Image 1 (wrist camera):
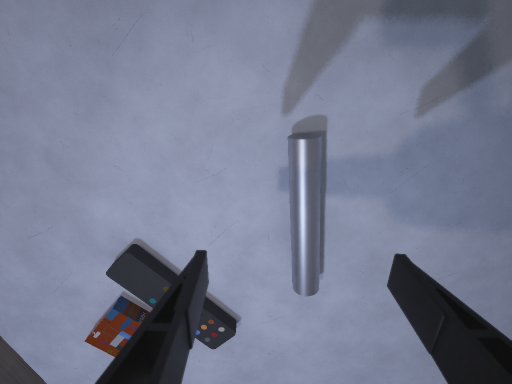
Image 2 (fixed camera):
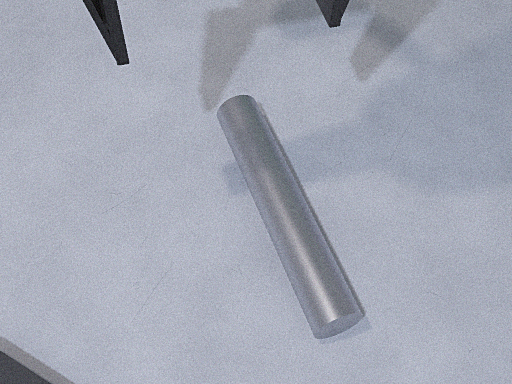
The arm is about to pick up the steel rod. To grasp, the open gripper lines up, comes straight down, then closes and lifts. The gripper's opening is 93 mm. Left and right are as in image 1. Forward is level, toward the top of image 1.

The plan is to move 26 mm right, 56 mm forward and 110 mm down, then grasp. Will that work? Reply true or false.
false

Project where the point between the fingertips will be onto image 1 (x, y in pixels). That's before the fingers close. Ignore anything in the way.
(317, 124)

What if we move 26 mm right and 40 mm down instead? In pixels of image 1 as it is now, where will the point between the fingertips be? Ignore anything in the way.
(330, 228)

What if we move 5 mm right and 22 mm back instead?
(304, 301)
